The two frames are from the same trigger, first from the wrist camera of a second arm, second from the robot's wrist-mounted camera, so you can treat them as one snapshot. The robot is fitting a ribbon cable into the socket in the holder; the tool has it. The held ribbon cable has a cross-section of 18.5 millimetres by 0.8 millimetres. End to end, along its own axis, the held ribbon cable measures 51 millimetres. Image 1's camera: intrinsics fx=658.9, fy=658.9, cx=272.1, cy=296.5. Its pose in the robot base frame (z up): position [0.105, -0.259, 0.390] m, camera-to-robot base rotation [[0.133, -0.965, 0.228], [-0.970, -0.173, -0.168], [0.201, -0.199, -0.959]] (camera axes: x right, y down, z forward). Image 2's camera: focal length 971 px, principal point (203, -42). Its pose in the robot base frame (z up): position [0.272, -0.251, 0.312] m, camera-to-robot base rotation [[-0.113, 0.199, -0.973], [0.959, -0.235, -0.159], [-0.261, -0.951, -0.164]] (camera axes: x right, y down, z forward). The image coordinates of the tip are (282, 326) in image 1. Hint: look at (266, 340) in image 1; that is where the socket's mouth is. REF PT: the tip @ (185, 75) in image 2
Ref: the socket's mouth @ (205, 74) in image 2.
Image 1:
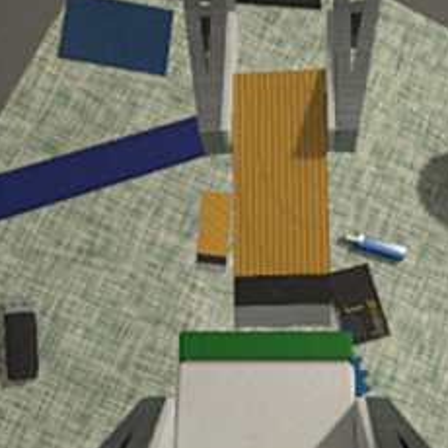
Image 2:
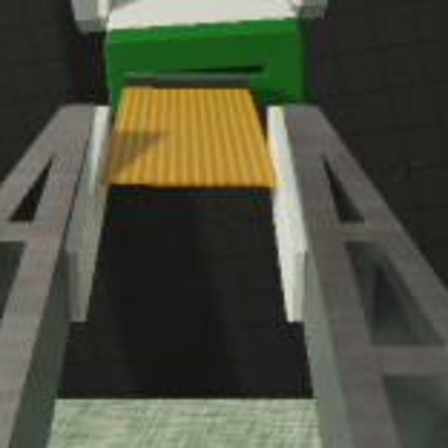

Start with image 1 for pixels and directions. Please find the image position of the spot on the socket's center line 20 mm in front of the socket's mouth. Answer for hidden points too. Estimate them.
(266, 244)
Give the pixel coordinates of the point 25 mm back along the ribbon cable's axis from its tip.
(280, 198)
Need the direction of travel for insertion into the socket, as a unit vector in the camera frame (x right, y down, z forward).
[0.00, 0.94, -0.34]
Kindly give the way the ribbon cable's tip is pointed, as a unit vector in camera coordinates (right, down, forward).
[0.01, 0.99, -0.14]
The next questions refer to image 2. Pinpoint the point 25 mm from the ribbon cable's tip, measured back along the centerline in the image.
(187, 117)
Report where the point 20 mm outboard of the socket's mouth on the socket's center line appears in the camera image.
(209, 133)
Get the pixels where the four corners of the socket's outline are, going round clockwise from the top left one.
(145, 74), (265, 66), (265, 74), (145, 82)
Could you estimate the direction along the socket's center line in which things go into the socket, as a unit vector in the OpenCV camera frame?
[-0.03, -0.30, 0.95]
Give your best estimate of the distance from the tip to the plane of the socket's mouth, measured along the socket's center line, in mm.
2
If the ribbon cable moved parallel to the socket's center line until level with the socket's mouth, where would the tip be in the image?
(185, 69)
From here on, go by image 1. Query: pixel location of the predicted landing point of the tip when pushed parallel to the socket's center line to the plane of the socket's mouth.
(282, 339)
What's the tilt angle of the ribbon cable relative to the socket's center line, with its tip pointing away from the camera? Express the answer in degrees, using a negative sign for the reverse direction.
+11.8
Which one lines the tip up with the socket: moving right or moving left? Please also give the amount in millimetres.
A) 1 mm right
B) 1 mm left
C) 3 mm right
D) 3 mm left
D
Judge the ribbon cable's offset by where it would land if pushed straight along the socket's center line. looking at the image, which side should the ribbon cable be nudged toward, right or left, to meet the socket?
left
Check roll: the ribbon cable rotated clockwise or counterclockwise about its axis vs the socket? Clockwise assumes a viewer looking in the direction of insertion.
Clockwise
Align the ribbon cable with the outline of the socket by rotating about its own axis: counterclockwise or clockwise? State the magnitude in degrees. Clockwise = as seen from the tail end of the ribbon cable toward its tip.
4.9° counterclockwise
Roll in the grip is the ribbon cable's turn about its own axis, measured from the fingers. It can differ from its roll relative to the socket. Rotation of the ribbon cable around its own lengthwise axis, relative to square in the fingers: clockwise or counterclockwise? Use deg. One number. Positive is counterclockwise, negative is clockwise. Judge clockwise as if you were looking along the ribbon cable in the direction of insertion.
-1.2
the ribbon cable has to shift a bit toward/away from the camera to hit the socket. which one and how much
away, 1 mm
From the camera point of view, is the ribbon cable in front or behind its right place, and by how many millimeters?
In front, 1 mm
